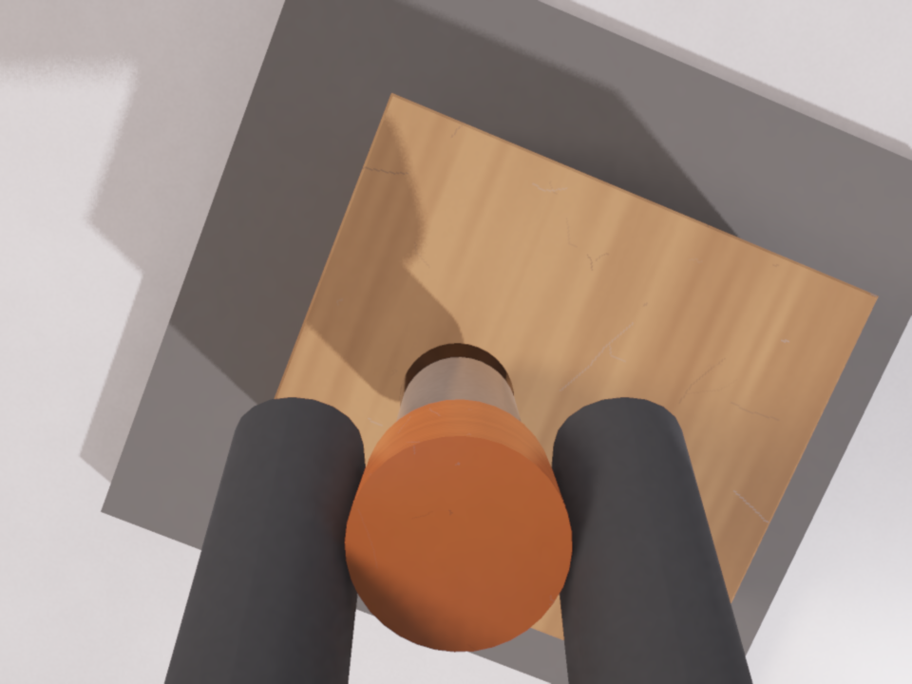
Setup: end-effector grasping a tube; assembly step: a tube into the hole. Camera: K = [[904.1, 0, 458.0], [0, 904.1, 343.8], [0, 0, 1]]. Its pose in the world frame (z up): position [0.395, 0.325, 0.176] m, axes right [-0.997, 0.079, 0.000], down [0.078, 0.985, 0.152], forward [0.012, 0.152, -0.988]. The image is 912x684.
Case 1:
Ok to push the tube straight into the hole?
Yes. It's lined up and straight, so guide it straight in.
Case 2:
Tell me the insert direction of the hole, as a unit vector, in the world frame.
[0.00, 0.00, -1.00]
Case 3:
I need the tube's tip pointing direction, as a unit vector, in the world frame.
[0.00, 0.00, -1.00]
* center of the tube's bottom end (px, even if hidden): [458, 412]
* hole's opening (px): [456, 399]
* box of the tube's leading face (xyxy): [406, 361, 510, 463]
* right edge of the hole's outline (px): [514, 399]
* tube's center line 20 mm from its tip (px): [458, 456]
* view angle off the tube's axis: 13°
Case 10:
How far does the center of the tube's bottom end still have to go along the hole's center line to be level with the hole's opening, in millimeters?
Can't tell exactly from nearly end-on: roughly 0 to 11 mm. A look from the side would settle it.
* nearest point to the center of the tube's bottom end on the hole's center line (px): [456, 413]
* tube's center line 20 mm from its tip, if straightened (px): [458, 456]
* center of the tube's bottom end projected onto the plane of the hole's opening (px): [458, 399]
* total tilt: 0°
